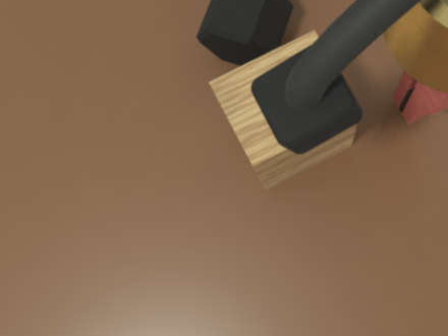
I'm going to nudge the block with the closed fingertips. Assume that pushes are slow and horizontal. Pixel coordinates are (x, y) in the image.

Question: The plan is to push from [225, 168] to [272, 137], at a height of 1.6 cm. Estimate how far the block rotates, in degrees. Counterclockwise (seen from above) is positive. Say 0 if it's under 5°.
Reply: 0
